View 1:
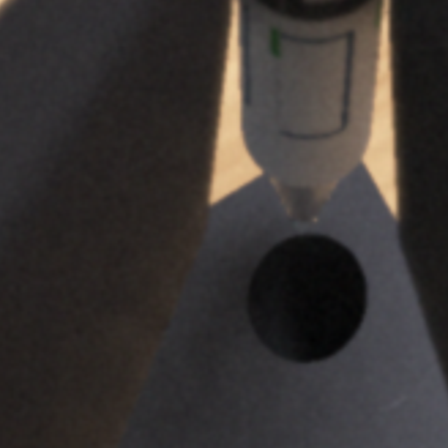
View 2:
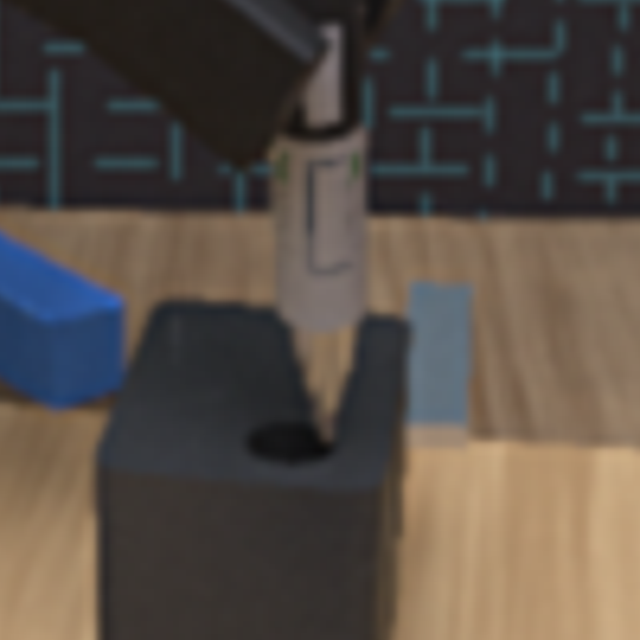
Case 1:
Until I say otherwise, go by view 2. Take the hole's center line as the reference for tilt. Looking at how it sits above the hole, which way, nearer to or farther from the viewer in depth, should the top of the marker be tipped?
Away from the viewer

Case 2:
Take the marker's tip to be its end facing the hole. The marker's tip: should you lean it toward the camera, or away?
toward

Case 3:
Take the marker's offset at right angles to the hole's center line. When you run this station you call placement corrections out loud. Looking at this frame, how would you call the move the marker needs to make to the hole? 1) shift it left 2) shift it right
1

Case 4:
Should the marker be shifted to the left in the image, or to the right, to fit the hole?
It should be shifted to the left.

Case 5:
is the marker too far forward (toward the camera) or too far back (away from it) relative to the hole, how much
too far forward, 3.2 mm

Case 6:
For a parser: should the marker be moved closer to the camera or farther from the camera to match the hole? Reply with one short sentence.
It should be moved farther from the camera.

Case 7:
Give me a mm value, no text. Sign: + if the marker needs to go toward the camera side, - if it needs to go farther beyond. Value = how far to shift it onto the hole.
-3.2

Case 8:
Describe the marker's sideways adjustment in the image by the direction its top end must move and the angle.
Right, 3°
